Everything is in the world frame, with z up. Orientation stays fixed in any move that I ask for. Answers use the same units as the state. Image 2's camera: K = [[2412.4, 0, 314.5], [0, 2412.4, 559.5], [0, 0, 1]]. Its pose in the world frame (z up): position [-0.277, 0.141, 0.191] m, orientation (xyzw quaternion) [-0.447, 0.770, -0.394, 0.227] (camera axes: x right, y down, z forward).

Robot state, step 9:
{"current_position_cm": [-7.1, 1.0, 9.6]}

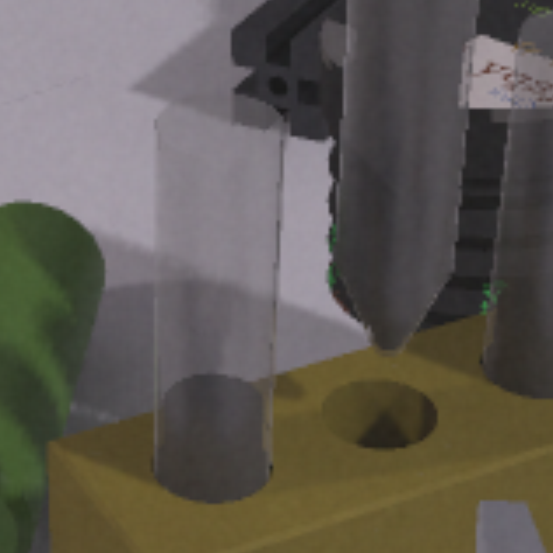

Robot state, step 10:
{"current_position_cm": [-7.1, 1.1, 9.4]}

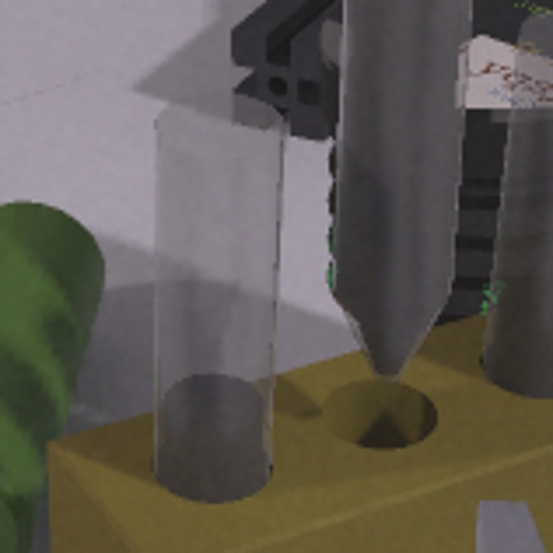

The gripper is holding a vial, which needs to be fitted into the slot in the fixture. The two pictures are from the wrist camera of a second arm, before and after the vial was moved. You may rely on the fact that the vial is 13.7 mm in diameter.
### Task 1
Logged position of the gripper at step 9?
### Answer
[-7.1, 1.0, 9.6]
